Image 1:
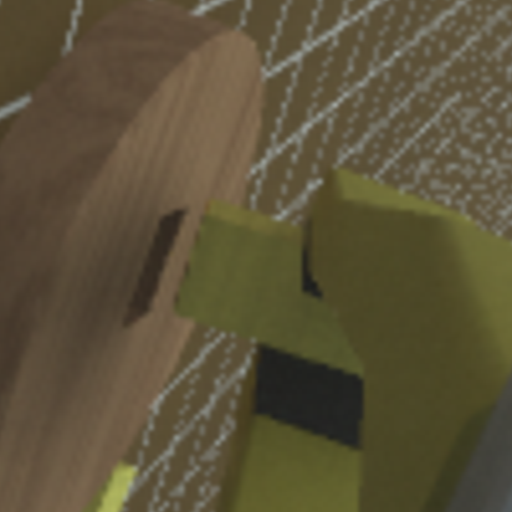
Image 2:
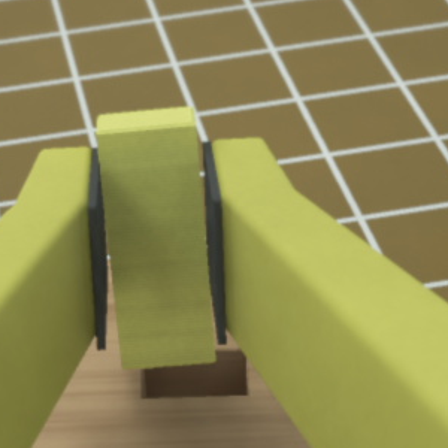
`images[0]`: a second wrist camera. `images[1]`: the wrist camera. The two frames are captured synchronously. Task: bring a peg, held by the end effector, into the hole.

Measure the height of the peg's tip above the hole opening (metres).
0.004 m

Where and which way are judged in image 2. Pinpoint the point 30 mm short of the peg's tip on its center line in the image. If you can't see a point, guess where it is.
(148, 148)

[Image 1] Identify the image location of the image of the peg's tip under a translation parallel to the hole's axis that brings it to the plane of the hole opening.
(163, 242)

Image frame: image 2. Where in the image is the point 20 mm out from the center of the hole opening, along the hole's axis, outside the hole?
(187, 258)

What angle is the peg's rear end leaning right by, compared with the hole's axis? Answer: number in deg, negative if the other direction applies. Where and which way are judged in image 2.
-1.4

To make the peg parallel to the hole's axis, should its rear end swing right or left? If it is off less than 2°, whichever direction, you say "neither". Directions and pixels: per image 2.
neither

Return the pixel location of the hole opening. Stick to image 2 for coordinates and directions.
(194, 373)

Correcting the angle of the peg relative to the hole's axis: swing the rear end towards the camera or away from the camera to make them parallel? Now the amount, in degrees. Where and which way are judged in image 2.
towards, 14.6°

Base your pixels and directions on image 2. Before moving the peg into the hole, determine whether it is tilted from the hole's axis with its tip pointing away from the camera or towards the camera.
towards

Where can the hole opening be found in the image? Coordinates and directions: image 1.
(154, 267)

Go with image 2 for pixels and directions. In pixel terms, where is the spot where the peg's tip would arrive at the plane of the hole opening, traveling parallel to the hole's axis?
(169, 374)

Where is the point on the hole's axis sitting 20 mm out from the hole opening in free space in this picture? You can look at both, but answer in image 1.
(305, 337)

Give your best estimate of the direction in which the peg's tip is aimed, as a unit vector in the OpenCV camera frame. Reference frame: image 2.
[0.11, 0.93, 0.35]

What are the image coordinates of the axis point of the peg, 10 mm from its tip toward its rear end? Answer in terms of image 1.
(270, 281)

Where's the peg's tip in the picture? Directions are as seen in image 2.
(168, 355)

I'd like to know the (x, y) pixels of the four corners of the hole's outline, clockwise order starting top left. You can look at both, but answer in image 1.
(161, 218), (187, 207), (148, 314), (120, 330)

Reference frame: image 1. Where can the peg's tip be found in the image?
(190, 254)

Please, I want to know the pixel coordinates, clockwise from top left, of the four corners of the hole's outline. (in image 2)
(142, 352), (245, 349), (248, 394), (141, 397)

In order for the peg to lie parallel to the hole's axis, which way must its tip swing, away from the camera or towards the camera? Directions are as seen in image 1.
away

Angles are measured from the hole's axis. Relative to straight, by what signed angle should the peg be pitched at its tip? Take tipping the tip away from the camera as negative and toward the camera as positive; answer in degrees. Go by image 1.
-13.4°
